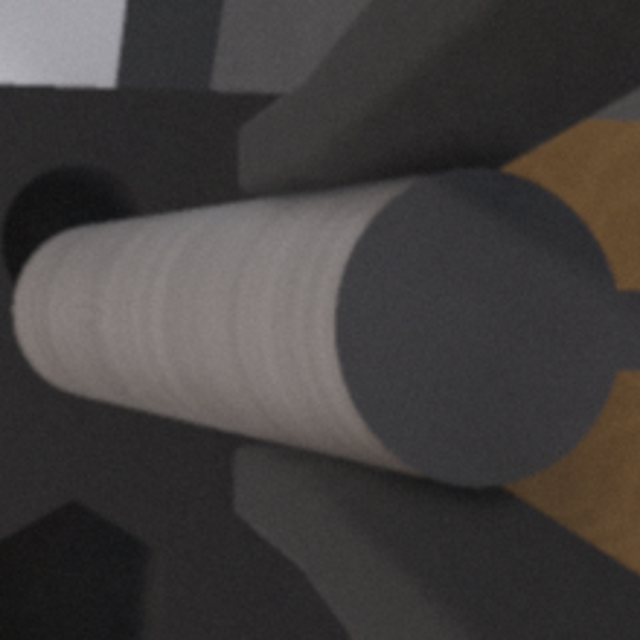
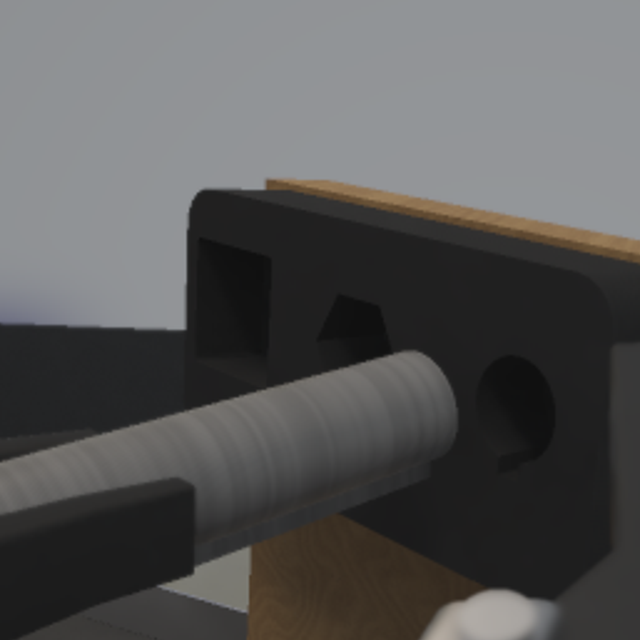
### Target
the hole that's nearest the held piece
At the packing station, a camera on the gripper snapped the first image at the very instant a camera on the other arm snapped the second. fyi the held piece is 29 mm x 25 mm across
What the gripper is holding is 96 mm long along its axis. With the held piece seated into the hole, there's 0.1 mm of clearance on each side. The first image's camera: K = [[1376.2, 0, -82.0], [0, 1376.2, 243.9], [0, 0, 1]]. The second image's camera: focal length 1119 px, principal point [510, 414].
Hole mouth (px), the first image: [78, 242]
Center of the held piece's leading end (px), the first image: [95, 311]
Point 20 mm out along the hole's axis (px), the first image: [102, 235]
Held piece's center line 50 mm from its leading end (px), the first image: [236, 316]
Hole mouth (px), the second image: [514, 410]
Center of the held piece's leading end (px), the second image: [419, 405]
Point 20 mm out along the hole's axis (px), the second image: [451, 421]
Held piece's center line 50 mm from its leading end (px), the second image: [225, 467]
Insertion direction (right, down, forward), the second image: [0.69, -0.13, 0.72]
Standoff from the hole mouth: 0.020 m
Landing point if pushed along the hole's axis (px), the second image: [480, 395]
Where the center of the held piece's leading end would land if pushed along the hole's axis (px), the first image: [72, 310]
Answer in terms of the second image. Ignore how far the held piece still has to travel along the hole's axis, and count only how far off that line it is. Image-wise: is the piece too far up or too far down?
Too far up
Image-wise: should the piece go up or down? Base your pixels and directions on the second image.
Down
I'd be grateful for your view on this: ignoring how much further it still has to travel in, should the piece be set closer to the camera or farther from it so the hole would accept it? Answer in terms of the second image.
closer
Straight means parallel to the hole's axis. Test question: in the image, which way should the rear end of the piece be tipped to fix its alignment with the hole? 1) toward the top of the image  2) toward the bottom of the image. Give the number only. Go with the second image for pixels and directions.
1
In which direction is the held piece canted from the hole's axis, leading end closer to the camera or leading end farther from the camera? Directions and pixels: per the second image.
Closer
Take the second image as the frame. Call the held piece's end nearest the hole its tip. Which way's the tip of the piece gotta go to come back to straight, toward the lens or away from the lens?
Away
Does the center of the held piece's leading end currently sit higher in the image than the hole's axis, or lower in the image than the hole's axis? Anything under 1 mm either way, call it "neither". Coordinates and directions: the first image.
Lower
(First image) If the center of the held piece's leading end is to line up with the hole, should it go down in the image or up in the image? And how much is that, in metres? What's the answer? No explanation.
Up, 0.011 m
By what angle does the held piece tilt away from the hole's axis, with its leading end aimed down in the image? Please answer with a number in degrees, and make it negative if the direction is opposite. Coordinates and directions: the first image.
-1
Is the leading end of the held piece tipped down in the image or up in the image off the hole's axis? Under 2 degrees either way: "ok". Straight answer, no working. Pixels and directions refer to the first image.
ok
